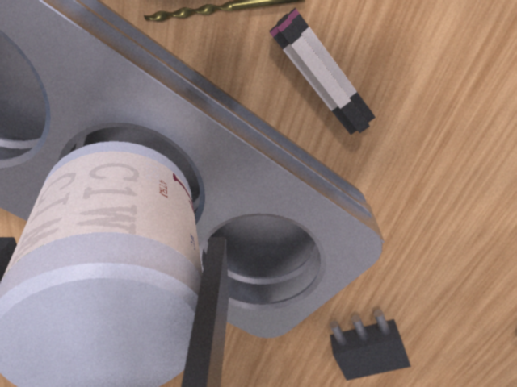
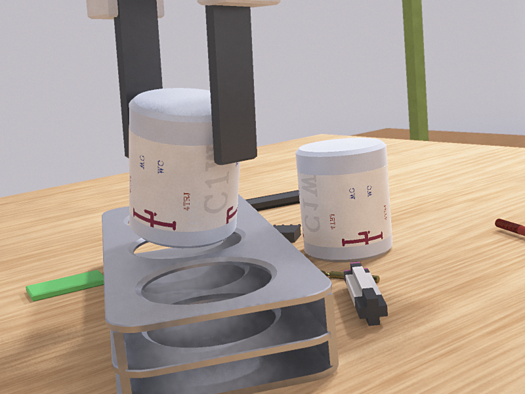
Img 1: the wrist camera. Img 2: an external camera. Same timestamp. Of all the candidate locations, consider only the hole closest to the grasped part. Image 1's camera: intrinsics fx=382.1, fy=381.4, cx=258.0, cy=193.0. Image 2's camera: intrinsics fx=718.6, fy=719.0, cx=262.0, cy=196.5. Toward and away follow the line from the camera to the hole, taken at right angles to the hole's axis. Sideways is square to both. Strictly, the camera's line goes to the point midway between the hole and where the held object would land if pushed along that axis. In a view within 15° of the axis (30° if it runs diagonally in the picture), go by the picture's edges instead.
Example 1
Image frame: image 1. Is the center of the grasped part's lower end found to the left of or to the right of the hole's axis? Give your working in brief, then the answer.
Leading end at (121, 201), hole at (131, 191)
Gap along the axis ≈ 6.3 mm
Pushed straight in, it lands at (127, 191)
Its miss has a component of 3.9 px left
Scale that way ≈ 2.99 px/mm
Offset = 3.9 / 2.99 = 1.3 mm
So: Left
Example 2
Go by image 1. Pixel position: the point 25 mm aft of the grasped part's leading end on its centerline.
(115, 251)
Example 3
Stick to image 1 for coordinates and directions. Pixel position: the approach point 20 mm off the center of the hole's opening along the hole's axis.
(111, 226)
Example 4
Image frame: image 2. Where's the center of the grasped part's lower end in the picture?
(183, 226)
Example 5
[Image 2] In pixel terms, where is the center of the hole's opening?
(187, 240)
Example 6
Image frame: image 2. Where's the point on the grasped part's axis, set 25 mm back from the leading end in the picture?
(184, 172)
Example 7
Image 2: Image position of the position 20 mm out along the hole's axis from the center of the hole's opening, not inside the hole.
(181, 196)
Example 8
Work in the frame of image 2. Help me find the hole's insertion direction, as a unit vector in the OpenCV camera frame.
[0.10, 0.97, 0.21]
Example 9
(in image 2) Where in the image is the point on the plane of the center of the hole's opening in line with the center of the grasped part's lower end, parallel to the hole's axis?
(184, 240)
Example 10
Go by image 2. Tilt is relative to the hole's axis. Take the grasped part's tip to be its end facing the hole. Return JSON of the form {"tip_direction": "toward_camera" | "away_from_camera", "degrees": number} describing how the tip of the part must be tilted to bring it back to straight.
{"tip_direction": "toward_camera", "degrees": 12}
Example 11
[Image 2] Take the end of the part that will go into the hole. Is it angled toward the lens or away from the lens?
Away from the lens
